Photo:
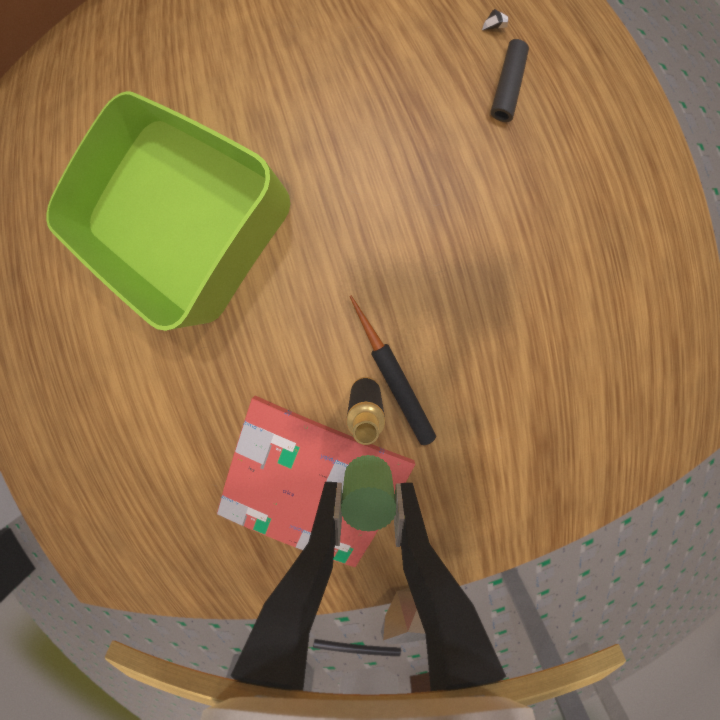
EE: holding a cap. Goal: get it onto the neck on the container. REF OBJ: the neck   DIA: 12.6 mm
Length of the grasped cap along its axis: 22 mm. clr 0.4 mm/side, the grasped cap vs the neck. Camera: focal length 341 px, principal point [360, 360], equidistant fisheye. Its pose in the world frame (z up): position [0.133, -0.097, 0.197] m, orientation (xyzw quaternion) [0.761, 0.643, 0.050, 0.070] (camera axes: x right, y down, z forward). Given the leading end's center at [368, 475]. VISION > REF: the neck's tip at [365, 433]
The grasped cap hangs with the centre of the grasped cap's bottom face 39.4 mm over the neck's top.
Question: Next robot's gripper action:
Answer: Shift the cap 1 mm left and 1 mm toward the camera. Then guide it straight on.

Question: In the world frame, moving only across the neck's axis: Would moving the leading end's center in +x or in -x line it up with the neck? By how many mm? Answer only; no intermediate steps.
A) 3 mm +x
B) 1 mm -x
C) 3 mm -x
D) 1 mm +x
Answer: B

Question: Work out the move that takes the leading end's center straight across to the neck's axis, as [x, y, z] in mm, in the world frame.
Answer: [-1.2, -0.5, 0.0]

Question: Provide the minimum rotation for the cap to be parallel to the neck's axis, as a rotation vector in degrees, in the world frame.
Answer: [0, 0, 0]

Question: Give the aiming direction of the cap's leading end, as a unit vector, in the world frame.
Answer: [0.00, 0.00, -1.00]

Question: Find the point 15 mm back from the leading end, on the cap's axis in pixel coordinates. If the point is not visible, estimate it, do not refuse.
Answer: [368, 497]

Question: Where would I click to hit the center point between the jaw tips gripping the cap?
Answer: [368, 497]

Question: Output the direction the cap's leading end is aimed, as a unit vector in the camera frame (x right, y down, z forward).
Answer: [0.01, -0.17, 0.99]

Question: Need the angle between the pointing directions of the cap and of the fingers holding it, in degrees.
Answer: 11

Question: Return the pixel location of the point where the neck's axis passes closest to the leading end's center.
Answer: [366, 473]

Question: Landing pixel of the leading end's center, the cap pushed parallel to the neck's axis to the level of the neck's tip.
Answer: [367, 435]

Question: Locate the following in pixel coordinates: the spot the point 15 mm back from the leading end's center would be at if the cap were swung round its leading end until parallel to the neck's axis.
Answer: [368, 497]

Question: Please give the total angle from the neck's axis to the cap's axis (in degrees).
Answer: 0
